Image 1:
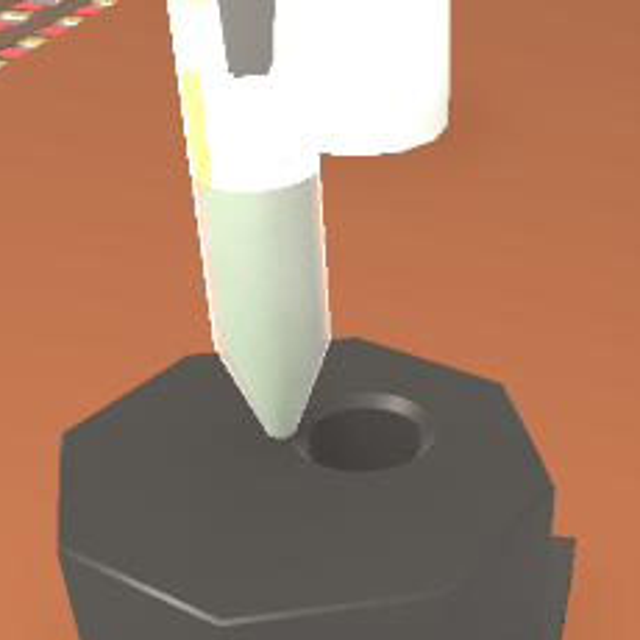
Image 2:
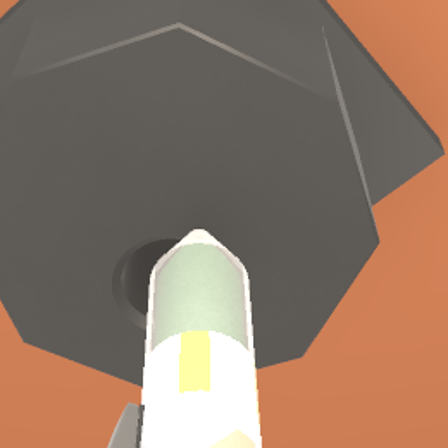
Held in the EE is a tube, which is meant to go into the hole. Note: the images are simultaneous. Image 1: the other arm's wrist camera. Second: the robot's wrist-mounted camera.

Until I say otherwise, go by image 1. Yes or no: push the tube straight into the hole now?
No. Move the tube 13.7 mm to the right and 1.8 mm away from the viewer. Then slide it straight in.
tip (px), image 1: [281, 431]
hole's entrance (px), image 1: [363, 430]
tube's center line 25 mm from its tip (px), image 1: [267, 288]
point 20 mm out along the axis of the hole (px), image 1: [359, 321]
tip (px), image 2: [199, 239]
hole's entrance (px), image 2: [171, 286]
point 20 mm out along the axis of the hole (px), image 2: [167, 344]
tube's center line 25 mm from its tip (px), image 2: [199, 312]
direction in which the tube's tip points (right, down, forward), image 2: [-0.04, -0.57, 0.82]
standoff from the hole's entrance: 1.9 mm
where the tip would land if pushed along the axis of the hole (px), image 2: [199, 234]
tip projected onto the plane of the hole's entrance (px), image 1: [282, 440]
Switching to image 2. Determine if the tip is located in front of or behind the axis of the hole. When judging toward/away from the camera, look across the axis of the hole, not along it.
in front
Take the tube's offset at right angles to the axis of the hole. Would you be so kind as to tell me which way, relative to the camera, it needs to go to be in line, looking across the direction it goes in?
Away from the camera
